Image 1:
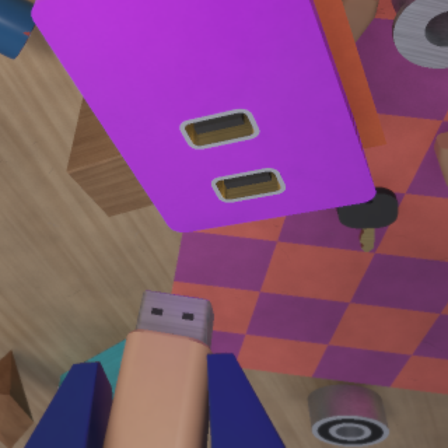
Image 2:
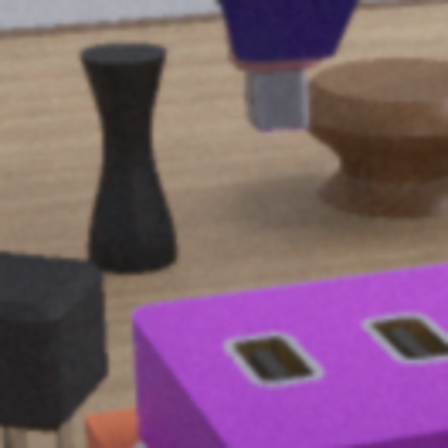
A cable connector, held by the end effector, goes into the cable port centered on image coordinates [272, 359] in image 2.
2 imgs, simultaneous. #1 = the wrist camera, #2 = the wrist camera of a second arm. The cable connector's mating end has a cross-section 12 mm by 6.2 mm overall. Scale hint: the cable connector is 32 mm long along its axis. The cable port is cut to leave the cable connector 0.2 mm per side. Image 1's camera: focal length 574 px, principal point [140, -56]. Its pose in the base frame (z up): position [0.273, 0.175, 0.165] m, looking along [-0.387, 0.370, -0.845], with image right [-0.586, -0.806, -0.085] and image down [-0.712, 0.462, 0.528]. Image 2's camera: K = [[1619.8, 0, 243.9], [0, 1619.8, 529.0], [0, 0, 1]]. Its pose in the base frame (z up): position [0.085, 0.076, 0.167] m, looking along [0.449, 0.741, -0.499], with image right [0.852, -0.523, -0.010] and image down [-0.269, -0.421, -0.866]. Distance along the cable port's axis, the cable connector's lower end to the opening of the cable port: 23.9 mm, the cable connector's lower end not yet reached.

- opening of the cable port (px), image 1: [248, 185]
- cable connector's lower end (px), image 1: [178, 302]
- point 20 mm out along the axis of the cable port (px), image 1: [256, 285]
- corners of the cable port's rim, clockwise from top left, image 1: [213, 181], [273, 169], [282, 190], [224, 200]
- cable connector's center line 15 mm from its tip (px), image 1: [161, 406]
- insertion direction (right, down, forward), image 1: [0.08, -0.53, 0.84]
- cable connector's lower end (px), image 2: [276, 124]
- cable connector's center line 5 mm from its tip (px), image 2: [275, 80]
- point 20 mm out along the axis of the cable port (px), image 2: [272, 194]
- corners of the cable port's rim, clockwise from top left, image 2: [228, 343], [281, 335], [318, 375], [263, 384]
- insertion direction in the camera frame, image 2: [0.01, 0.87, 0.50]
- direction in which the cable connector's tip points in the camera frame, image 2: [0.05, 0.93, 0.37]
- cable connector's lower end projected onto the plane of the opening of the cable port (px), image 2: [276, 314]
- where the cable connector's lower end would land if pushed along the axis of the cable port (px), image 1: [181, 181]
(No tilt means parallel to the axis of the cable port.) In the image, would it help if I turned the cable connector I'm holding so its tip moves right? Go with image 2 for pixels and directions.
No
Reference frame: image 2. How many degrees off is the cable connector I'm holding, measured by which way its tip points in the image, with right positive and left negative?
2°
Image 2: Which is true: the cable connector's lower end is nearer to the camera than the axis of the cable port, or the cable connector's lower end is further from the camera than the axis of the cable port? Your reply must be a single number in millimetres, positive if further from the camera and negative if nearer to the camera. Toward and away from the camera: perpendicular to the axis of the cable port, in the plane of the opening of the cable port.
13.7
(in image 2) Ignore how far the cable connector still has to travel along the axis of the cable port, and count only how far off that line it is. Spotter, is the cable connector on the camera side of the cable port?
No
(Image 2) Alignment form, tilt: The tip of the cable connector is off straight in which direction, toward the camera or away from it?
The tip is off straight by 8° toward the camera.
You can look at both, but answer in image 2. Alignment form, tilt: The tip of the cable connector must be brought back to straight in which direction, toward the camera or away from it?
The tip must be brought back 8° away from the camera.
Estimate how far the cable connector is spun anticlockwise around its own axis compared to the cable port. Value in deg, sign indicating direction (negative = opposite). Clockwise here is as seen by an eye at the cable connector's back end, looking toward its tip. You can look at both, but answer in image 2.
-13
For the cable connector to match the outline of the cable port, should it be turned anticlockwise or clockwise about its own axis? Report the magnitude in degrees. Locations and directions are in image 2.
anticlockwise, 13 degrees
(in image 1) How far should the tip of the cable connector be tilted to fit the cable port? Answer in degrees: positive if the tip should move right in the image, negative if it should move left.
-8°
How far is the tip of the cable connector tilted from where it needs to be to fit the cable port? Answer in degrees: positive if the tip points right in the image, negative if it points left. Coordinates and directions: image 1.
+8°
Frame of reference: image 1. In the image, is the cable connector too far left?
Yes
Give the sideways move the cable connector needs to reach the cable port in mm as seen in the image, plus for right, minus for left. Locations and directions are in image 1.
+13.7 mm
